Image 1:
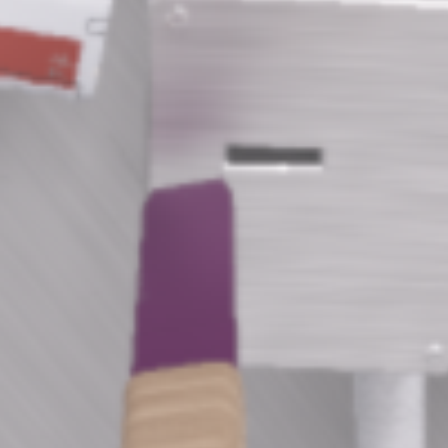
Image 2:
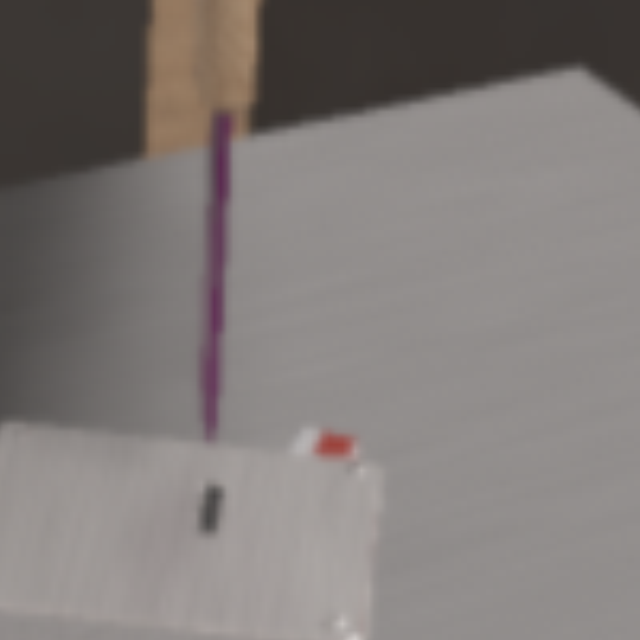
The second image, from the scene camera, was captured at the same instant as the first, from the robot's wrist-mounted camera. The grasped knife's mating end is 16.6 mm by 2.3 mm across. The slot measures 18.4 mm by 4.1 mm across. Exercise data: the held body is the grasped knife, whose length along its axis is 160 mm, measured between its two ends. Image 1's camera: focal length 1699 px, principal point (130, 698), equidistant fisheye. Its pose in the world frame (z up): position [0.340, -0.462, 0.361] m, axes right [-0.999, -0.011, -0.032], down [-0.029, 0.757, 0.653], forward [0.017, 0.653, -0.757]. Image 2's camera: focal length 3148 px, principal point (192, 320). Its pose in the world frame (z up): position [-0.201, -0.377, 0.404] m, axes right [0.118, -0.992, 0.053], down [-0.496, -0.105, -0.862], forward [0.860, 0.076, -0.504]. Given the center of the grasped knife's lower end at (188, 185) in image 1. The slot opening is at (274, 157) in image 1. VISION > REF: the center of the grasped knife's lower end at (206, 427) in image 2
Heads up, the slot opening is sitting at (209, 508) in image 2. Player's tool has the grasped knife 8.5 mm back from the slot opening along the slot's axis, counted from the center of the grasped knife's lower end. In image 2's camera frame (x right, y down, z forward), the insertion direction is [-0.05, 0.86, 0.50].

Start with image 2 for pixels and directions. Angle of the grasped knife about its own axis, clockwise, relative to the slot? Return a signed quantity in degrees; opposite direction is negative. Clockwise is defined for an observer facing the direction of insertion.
-12
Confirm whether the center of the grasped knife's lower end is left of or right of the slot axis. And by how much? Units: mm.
Left, 1.6 mm
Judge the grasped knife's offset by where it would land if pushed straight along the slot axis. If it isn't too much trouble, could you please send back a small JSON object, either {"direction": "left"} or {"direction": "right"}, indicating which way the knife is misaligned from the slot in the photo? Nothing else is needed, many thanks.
{"direction": "left"}
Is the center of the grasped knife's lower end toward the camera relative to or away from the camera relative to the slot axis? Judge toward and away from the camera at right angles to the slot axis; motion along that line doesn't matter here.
Away
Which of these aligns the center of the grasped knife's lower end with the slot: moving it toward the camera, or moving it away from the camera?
Toward
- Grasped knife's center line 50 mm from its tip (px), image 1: (186, 311)
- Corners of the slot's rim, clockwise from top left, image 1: (226, 145), (323, 149), (321, 169), (226, 165)
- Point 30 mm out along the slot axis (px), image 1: (281, 221)
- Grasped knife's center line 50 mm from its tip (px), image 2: (217, 210)
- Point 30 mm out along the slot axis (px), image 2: (218, 380)
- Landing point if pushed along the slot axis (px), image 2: (204, 462)
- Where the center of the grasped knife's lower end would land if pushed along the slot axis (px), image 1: (188, 168)
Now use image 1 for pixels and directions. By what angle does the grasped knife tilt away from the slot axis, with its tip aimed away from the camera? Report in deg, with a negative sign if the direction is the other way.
-1
